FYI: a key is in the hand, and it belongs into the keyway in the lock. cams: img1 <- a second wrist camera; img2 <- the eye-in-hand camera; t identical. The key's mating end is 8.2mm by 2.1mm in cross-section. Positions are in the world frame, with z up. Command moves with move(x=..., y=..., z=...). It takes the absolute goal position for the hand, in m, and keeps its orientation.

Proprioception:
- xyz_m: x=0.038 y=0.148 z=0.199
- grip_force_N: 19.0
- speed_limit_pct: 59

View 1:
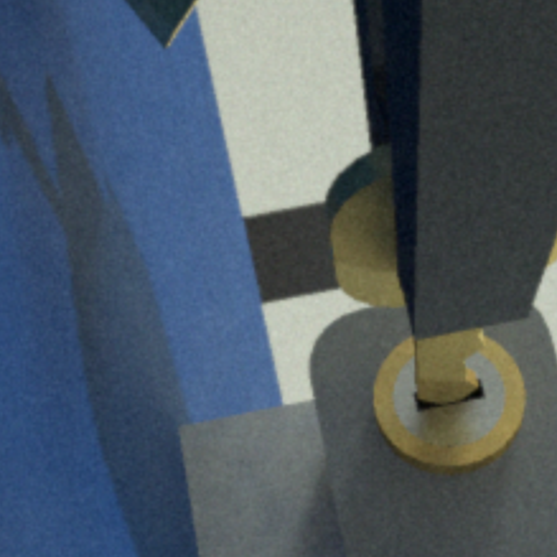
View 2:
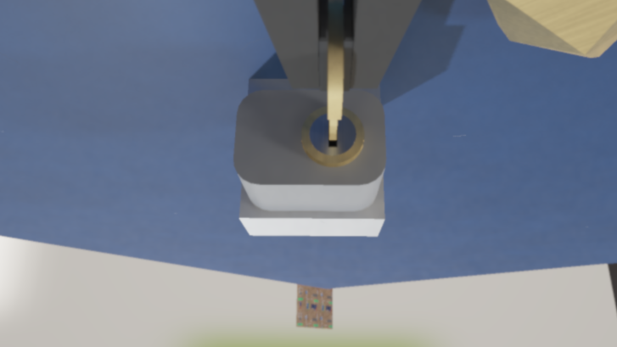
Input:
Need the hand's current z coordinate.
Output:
0.199
